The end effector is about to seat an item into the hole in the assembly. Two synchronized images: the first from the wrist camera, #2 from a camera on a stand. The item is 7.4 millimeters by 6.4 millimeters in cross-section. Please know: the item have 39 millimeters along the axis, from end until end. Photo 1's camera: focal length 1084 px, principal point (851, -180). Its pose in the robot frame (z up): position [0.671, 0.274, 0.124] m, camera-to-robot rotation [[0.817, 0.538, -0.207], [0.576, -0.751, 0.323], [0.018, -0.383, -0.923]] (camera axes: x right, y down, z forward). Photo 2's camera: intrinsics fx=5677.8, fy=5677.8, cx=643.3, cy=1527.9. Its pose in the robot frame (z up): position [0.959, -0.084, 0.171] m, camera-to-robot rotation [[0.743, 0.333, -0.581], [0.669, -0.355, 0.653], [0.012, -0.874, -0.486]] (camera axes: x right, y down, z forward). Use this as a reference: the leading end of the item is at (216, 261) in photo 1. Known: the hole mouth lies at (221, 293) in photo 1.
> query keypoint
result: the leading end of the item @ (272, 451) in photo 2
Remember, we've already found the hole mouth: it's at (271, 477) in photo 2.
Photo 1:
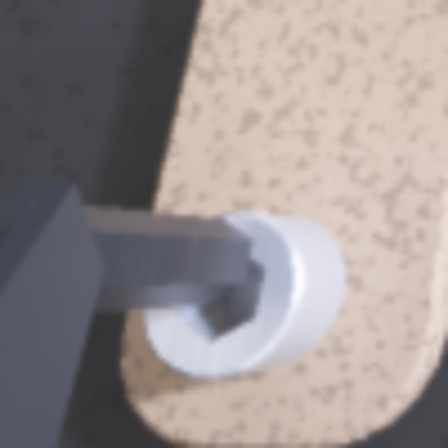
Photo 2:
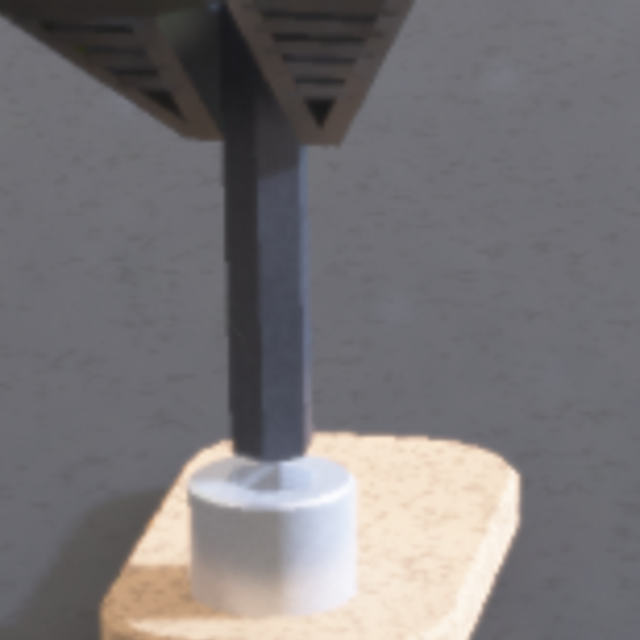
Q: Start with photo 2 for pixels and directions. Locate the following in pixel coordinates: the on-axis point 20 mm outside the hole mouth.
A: (266, 245)
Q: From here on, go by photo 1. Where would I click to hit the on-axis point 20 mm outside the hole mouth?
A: (82, 298)
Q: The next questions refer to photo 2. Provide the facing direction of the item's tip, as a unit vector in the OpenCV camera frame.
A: [-0.01, 0.87, 0.49]
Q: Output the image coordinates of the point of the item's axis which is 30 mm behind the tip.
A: (263, 100)
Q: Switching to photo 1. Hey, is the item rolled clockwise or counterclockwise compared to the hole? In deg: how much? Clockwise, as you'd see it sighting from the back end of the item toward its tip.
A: 0.0°
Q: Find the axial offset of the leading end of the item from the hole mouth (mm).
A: 1.4 mm
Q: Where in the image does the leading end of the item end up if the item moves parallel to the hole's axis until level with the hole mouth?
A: (223, 261)
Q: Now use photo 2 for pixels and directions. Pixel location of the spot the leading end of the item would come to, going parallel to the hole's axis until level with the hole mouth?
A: (272, 467)
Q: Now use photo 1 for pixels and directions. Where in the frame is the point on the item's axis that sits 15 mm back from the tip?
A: (115, 260)
